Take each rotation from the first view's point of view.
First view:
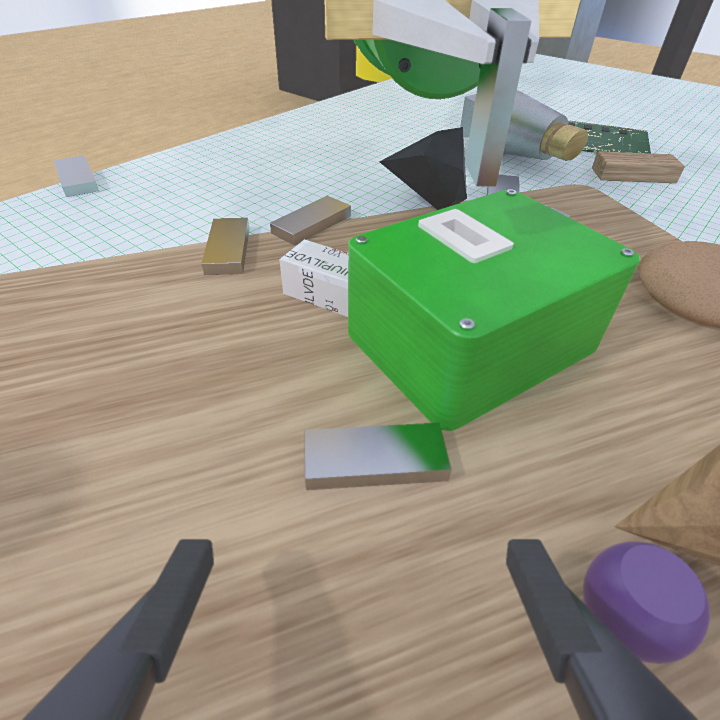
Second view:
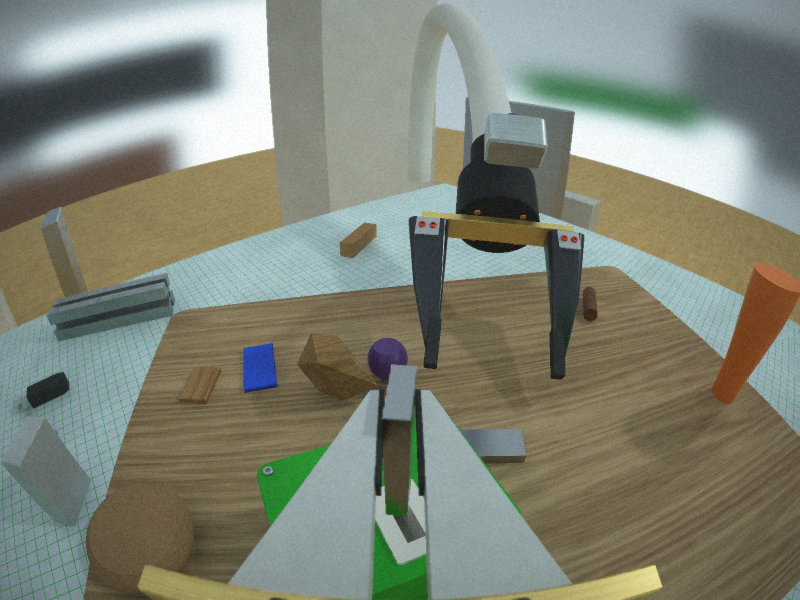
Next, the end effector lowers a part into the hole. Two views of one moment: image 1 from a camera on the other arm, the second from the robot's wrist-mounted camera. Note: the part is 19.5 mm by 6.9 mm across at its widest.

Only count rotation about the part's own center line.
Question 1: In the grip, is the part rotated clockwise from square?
yes
